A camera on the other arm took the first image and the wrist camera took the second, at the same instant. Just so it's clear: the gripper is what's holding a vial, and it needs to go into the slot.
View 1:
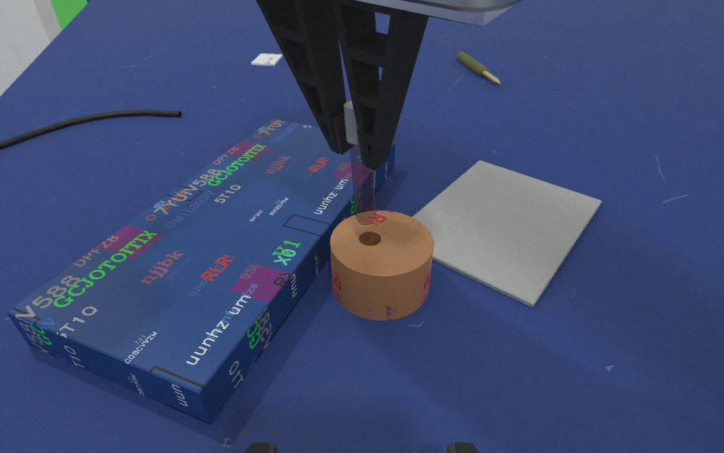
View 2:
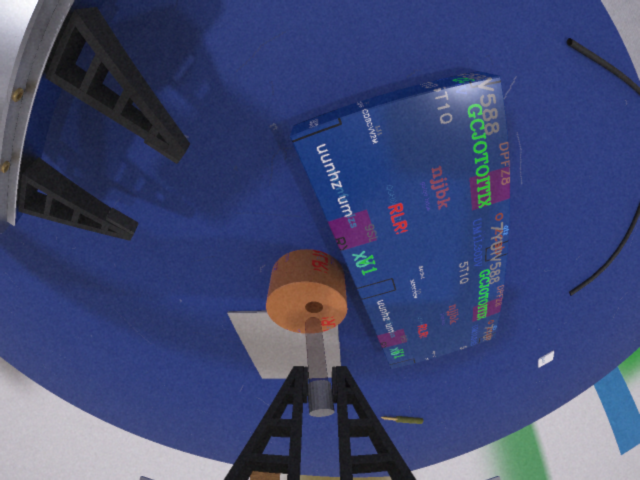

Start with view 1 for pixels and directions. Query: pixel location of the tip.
(366, 223)
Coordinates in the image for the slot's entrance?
(369, 238)
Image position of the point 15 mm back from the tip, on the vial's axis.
(364, 192)
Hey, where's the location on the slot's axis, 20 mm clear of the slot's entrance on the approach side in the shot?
(370, 200)
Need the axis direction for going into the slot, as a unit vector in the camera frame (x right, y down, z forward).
[0.00, 0.80, 0.60]
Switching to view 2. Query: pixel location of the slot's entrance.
(314, 307)
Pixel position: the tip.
(312, 318)
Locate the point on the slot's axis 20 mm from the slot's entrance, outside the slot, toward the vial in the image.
(313, 337)
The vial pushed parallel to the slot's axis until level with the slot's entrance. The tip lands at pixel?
(312, 303)
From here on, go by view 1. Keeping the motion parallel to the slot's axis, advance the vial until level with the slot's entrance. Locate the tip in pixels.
(366, 242)
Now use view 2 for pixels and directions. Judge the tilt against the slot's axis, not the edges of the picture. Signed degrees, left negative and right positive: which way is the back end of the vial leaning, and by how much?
+5°
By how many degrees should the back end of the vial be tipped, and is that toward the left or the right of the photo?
5°, toward the left.
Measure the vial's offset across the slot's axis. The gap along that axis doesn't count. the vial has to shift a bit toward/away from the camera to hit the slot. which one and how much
away, 3 mm
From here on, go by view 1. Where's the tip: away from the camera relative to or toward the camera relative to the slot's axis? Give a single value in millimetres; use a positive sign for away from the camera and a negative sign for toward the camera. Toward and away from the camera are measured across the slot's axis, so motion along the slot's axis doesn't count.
-3
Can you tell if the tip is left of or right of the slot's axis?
Left
